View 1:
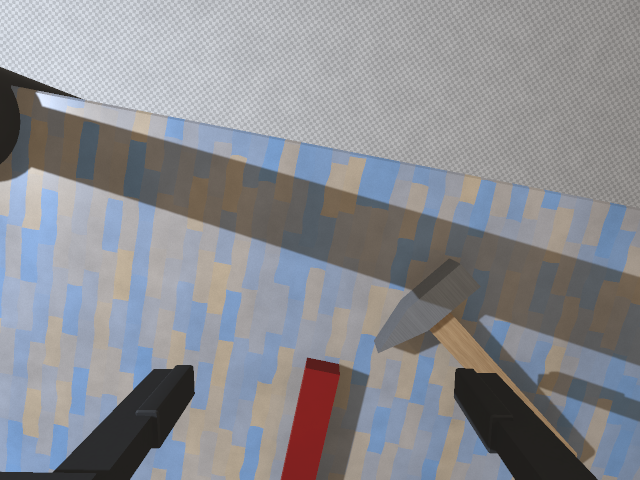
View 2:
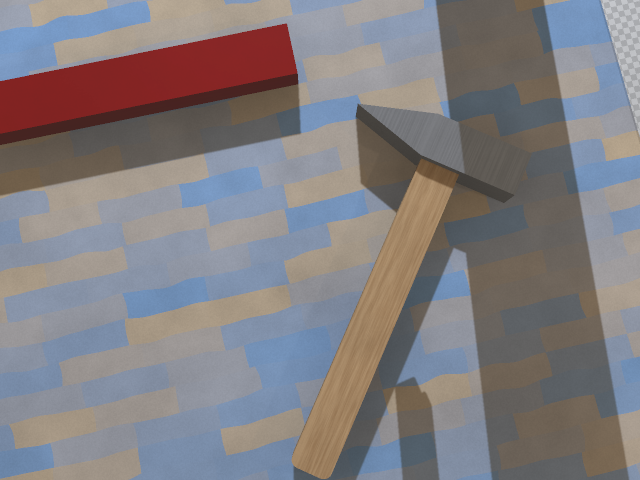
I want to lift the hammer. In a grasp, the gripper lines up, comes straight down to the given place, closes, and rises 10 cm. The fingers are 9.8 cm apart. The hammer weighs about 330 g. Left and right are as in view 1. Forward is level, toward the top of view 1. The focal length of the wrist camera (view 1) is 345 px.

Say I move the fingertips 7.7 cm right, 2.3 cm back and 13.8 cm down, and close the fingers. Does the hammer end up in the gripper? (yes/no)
yes

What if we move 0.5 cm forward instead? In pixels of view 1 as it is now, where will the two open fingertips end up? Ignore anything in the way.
(194, 367) and (454, 370)

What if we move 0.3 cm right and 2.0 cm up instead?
(180, 412) and (485, 416)

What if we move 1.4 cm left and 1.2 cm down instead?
(172, 364) and (410, 367)

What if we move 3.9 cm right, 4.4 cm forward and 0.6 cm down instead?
(297, 262) and (559, 264)
